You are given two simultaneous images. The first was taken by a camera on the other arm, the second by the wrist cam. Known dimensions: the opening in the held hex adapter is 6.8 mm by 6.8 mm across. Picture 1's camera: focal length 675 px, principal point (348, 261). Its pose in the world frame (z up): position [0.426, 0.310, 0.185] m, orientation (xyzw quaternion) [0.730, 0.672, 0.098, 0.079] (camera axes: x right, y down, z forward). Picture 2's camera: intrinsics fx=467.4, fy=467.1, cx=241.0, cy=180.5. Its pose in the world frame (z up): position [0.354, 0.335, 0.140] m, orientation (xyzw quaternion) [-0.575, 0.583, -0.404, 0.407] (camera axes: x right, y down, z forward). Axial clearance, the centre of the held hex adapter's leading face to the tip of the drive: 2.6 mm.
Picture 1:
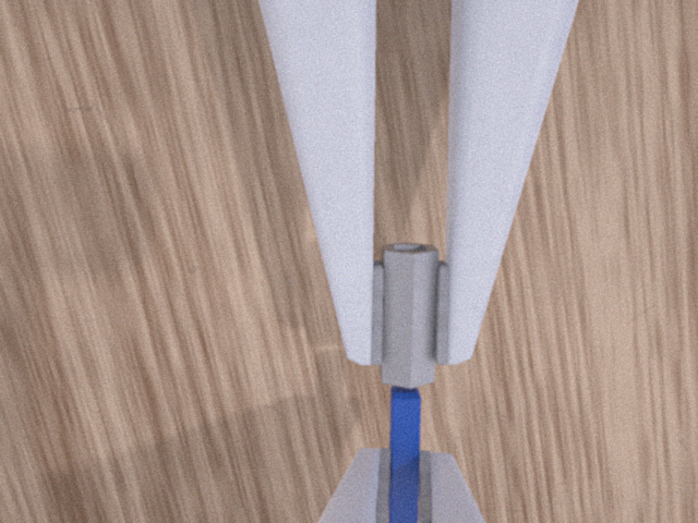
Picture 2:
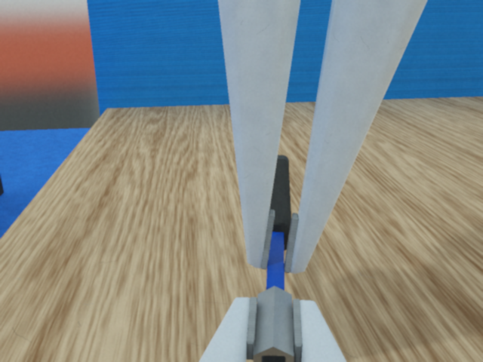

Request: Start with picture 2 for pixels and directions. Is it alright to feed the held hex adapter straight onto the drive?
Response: Not yet. Turn the held hex adapter 3 degrees clockwise, as seen from its tail end. Then slide it straight on.

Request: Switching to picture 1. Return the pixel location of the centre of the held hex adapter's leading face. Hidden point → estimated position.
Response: (405, 377)

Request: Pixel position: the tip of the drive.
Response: (405, 389)

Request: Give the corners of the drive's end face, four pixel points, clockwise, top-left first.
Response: (392, 384), (416, 384), (418, 393), (394, 393)

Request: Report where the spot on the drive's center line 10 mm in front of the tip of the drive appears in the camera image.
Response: (406, 346)

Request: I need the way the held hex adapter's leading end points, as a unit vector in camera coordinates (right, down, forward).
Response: [-0.01, 0.98, 0.22]

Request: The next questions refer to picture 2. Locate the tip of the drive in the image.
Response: (275, 296)

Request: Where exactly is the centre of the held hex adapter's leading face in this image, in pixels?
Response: (275, 301)

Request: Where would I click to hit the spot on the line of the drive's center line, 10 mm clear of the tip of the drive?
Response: (274, 315)

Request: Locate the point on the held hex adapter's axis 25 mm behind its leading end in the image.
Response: (273, 354)

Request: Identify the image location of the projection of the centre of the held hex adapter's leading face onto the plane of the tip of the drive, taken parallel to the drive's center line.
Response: (275, 297)

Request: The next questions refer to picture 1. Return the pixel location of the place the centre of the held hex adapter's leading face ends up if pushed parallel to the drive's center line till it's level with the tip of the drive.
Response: (405, 388)
